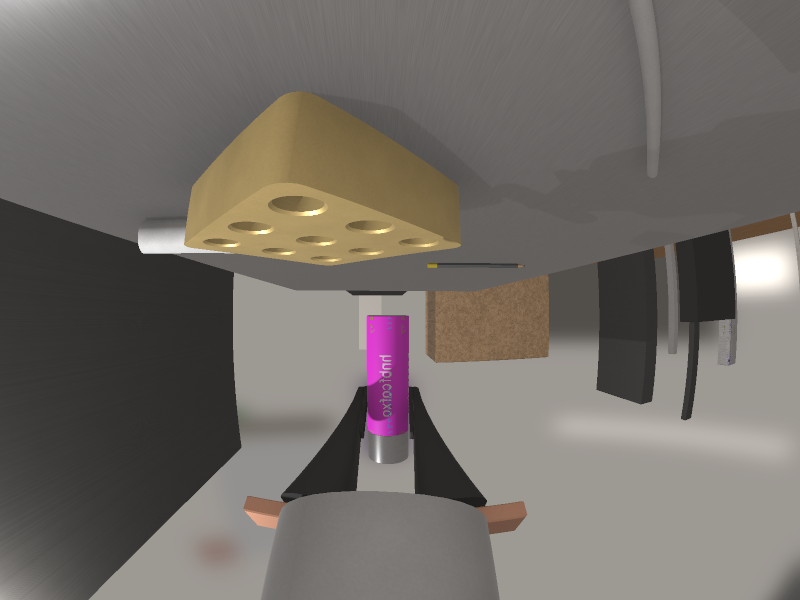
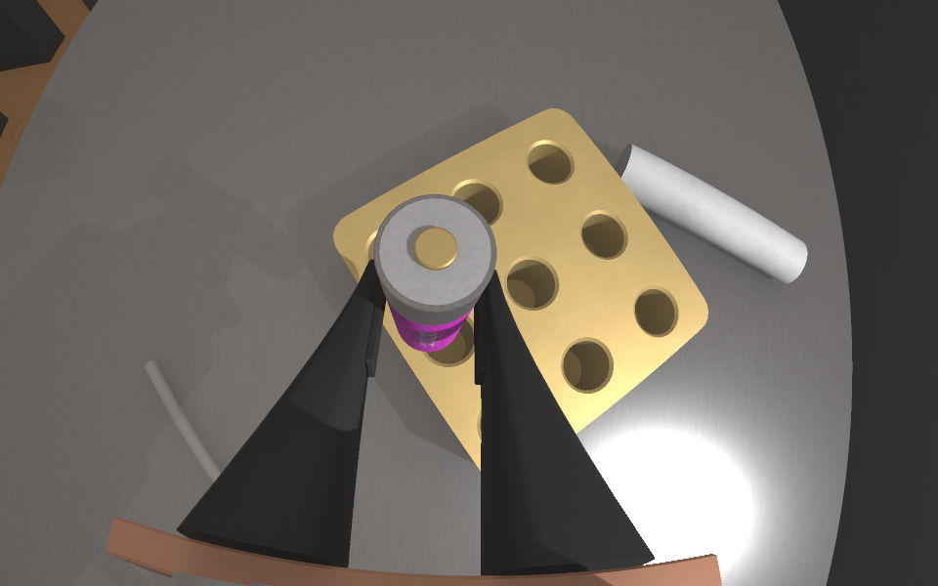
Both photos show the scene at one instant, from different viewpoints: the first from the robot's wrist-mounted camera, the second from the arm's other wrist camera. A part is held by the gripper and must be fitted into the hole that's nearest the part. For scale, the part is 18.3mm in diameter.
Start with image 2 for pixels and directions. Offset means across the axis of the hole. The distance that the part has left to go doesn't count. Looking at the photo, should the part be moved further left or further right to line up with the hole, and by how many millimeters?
Further right, 8.1 mm
